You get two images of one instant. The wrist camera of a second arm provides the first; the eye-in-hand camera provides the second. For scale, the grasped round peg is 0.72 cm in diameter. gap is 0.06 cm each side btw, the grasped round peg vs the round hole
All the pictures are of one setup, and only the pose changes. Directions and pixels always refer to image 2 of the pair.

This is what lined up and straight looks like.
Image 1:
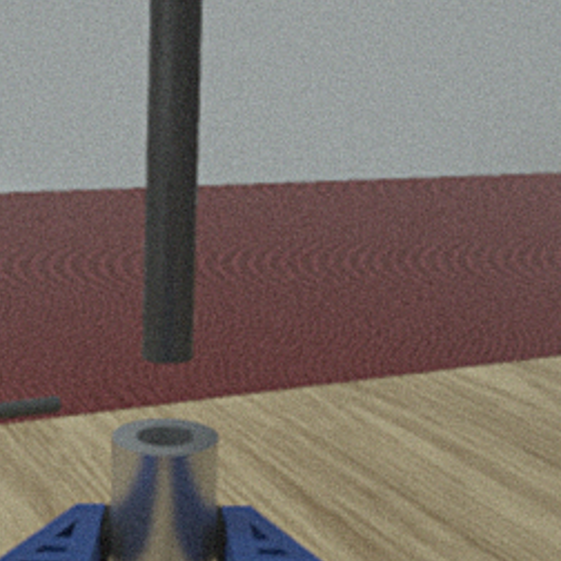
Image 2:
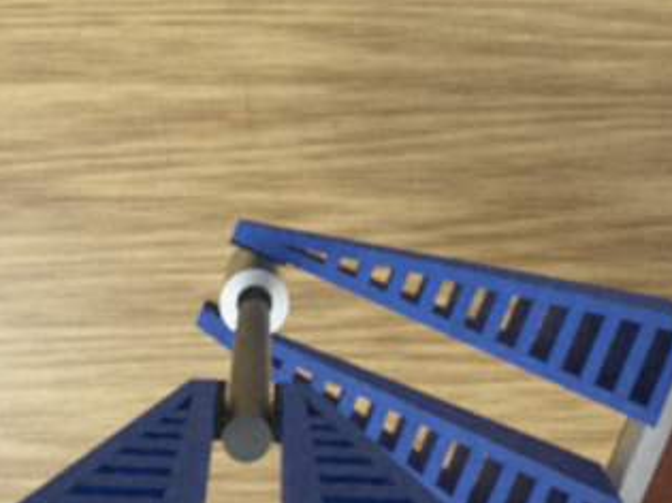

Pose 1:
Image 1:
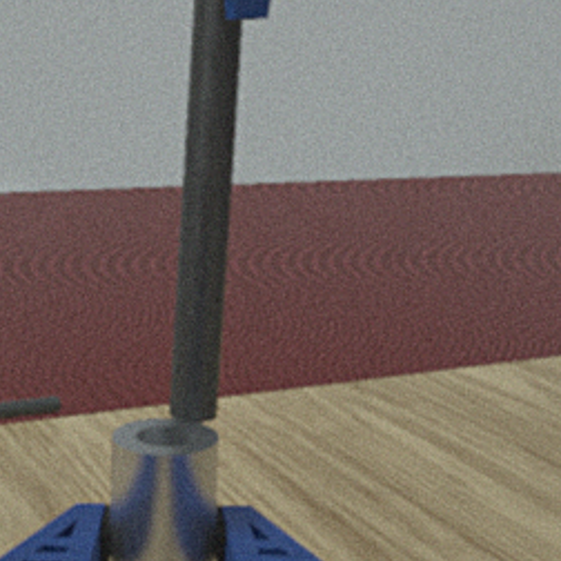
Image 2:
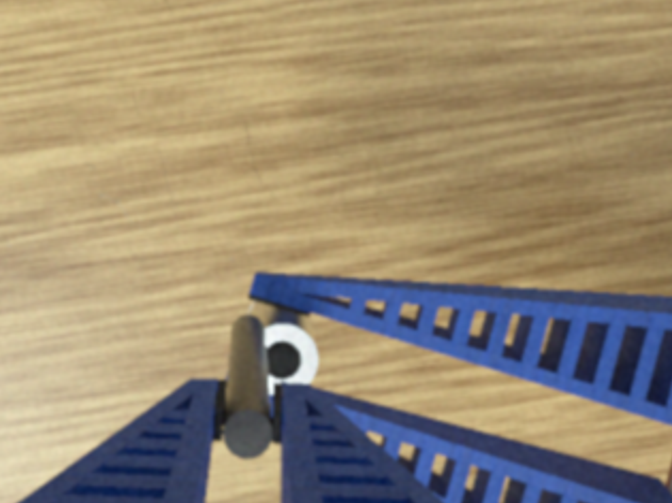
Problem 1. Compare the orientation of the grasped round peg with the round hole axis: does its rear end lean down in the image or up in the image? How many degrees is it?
2 deg up

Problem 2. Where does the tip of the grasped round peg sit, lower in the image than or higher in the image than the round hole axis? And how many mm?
6.1 mm higher
